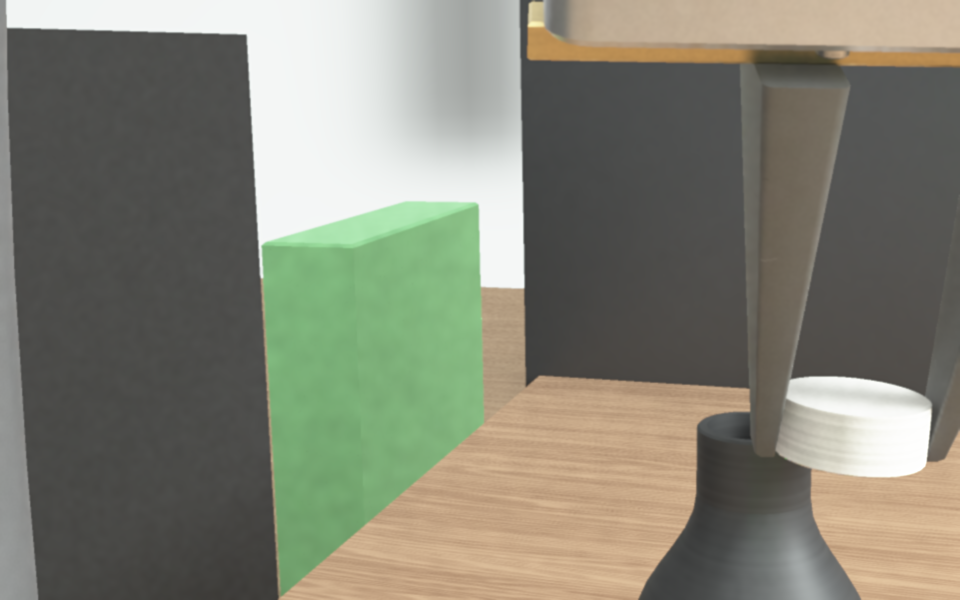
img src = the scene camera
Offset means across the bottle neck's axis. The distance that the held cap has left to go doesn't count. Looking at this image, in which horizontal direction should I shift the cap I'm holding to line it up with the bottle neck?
To the left.
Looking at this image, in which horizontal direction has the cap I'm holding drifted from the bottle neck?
To the right.
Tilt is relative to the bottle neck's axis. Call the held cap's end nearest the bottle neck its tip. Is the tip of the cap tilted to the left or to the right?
The tip is tilted to the left.
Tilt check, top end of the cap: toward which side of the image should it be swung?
Left
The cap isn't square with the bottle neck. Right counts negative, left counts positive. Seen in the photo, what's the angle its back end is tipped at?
-3°
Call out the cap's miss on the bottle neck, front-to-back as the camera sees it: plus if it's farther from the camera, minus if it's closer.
-18.1 mm
